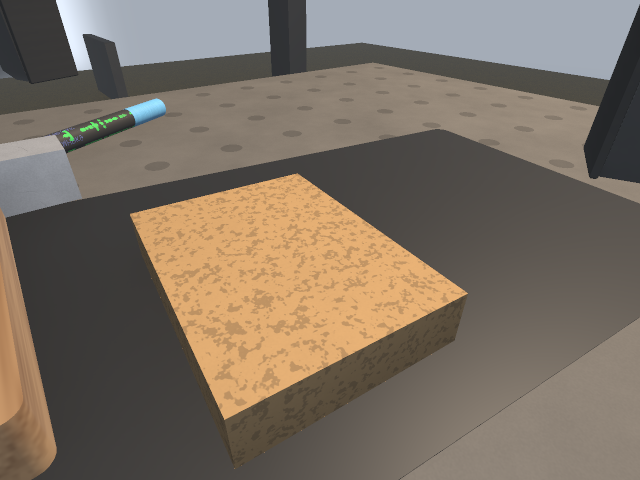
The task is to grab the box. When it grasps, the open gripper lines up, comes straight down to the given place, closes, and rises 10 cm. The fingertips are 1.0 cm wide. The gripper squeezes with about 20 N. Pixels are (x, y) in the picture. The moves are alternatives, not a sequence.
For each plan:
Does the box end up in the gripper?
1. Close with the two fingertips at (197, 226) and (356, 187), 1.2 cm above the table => No
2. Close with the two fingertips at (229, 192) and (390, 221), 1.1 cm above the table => No
